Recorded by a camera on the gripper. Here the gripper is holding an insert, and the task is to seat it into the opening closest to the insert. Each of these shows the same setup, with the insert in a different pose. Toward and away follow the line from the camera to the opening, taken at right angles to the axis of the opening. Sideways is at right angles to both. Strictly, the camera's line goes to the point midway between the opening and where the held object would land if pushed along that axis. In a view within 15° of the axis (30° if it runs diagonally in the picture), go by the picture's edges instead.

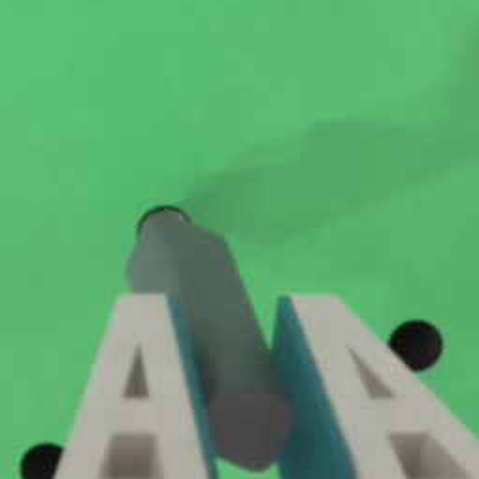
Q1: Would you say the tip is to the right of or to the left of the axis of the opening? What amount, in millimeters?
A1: 0.0 mm
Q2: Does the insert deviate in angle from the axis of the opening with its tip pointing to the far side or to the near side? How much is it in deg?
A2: 0°
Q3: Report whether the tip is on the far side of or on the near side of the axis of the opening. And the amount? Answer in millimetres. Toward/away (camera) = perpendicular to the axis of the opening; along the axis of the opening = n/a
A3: 0.0 mm
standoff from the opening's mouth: 0.4 mm

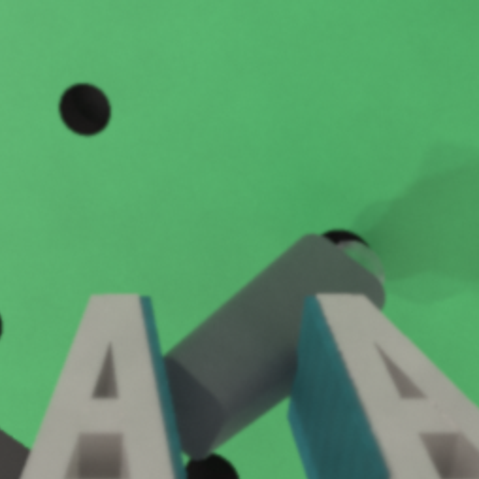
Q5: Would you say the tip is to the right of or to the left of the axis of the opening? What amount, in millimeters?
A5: right, 1.8 mm
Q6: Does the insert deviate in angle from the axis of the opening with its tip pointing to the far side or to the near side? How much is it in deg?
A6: far side, 1°
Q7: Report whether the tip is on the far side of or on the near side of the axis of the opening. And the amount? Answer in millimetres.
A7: far side, 0.1 mm
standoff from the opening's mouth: 2.4 mm

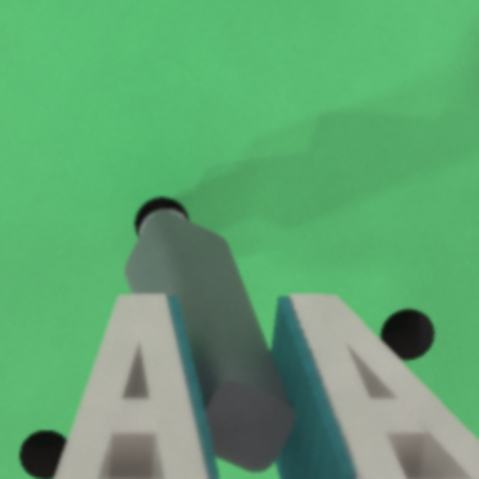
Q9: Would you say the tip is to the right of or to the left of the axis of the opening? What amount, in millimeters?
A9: left, 0.1 mm
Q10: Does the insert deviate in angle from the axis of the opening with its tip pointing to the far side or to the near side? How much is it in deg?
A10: 0°
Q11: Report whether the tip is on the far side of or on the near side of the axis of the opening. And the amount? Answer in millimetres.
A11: far side, 0.2 mm
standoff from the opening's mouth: 2.9 mm

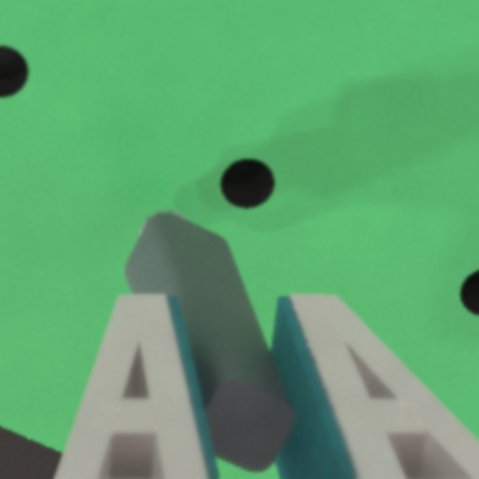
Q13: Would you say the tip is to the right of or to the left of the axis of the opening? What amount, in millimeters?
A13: left, 12.7 mm
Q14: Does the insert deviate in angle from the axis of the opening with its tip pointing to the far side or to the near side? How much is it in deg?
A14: far side, 4°
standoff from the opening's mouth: 6.3 mm

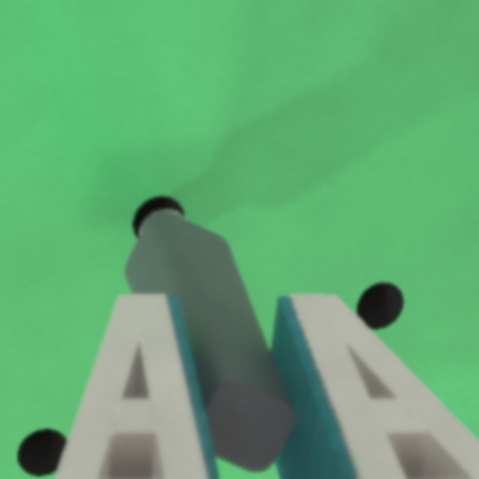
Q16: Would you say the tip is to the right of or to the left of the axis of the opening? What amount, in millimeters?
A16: left, 0.2 mm
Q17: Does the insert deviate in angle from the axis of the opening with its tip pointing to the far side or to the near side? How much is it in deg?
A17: far side, 9°
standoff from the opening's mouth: 3.2 mm

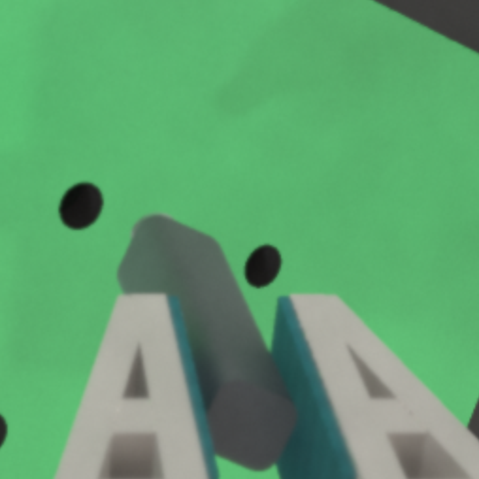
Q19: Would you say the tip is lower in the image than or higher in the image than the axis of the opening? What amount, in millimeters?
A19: higher, 3.3 mm
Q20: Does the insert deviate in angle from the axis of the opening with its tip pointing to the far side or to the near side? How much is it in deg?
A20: far side, 16°
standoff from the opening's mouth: 19.2 mm

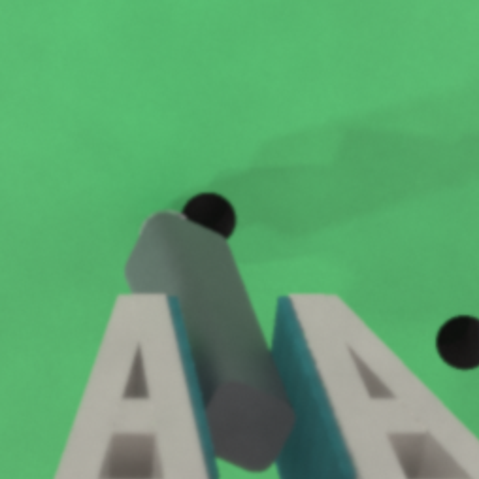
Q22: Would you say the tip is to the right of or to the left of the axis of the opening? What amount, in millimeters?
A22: left, 6.0 mm
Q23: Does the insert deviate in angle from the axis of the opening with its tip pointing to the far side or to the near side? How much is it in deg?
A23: near side, 5°
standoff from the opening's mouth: 3.0 mm

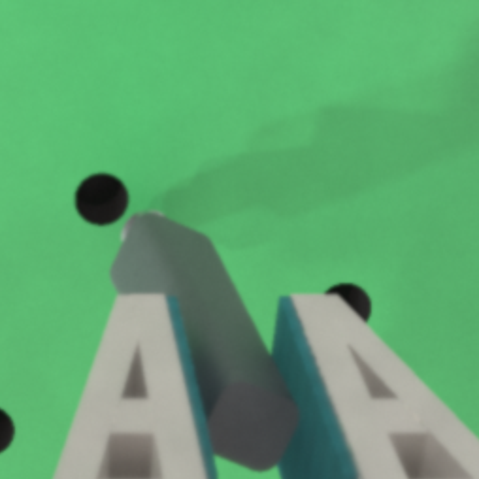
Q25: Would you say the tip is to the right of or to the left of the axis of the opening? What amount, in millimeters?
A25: right, 4.2 mm
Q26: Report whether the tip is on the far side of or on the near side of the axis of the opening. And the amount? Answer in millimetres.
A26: far side, 4.7 mm
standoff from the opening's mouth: 4.4 mm
